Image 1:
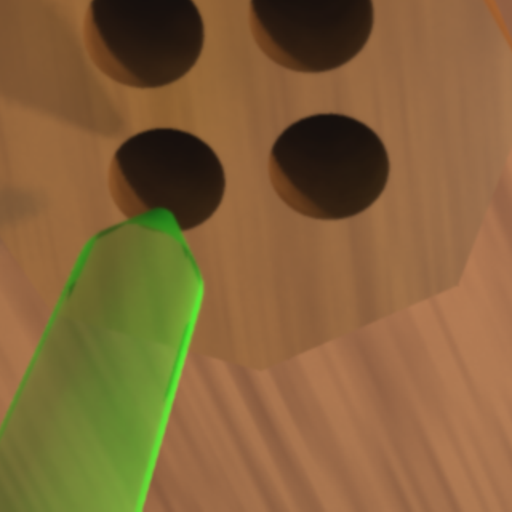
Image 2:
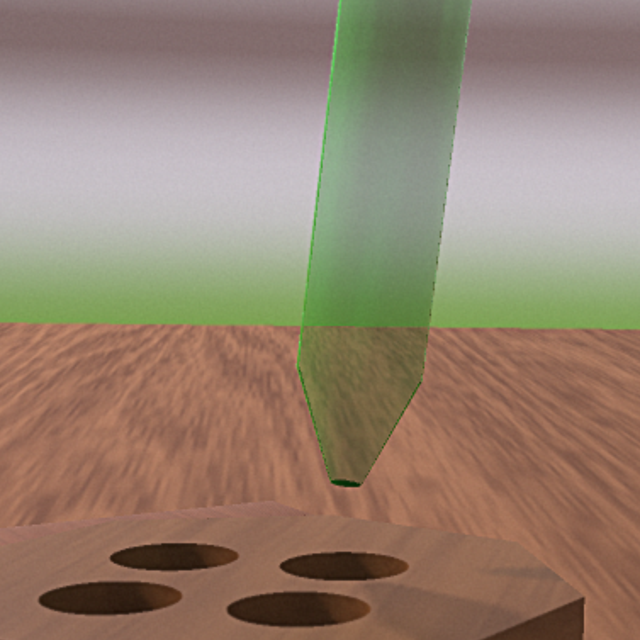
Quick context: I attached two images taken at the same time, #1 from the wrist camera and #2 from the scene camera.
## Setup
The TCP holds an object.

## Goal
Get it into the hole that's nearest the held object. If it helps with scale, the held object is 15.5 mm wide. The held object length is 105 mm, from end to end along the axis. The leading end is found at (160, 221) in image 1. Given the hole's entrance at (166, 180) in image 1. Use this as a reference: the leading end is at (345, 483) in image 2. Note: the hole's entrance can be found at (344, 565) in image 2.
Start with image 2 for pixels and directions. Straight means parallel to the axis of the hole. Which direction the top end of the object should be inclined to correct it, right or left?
It should be inclined to the left.

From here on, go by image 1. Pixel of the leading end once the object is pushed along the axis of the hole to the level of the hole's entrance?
(166, 181)

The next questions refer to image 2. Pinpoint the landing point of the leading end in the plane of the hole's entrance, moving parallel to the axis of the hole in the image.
(344, 565)

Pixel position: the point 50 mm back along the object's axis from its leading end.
(396, 76)

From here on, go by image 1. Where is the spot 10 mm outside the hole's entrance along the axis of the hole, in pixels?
(161, 219)

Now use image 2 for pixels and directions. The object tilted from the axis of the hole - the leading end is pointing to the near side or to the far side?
Far side

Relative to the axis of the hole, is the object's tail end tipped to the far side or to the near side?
Near side

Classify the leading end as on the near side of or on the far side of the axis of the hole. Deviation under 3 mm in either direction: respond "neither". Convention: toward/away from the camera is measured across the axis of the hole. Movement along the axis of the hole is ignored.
neither

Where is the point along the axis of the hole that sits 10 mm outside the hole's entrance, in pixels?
(345, 486)
